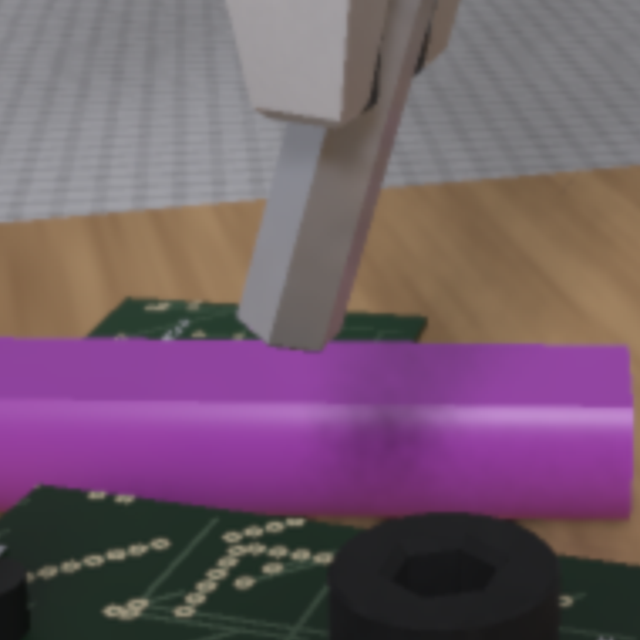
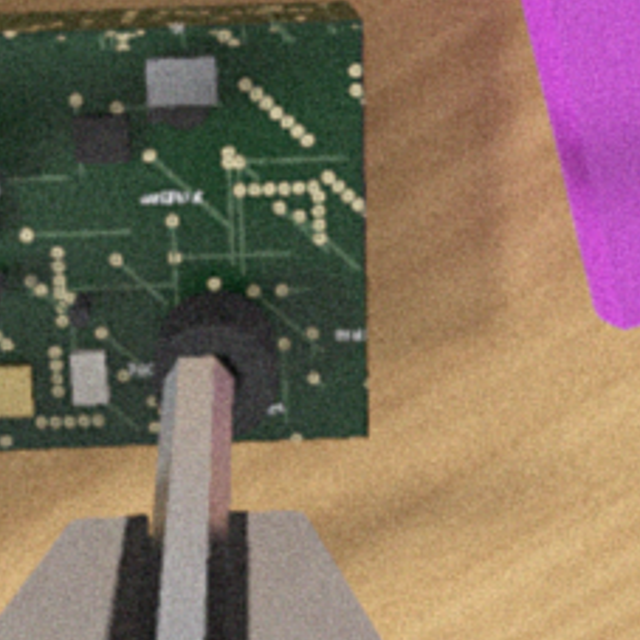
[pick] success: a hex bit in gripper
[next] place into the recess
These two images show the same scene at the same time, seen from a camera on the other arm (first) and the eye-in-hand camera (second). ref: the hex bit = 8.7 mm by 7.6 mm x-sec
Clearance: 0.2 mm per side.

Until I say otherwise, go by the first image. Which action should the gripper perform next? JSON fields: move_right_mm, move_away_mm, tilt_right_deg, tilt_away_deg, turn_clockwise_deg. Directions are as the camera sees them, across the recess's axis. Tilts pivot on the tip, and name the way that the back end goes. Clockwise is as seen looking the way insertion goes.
{"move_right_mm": 12.5, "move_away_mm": -3.6, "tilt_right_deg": -16, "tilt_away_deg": 7, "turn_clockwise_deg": 0}
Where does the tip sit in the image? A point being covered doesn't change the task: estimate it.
(287, 329)
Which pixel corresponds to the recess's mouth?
(444, 564)
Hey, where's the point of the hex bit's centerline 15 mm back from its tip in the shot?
(331, 167)
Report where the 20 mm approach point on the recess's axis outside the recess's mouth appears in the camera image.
(442, 343)
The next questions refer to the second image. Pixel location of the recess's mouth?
(214, 383)
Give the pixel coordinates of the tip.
(198, 375)
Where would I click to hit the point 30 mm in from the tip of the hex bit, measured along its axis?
(186, 605)
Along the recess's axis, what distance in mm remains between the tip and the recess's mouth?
20.3 mm
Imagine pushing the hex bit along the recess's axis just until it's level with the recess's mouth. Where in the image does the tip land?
(204, 304)
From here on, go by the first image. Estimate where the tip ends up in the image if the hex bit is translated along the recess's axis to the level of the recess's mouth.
(295, 550)
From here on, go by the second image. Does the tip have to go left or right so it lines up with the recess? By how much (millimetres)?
right, 2.3 mm
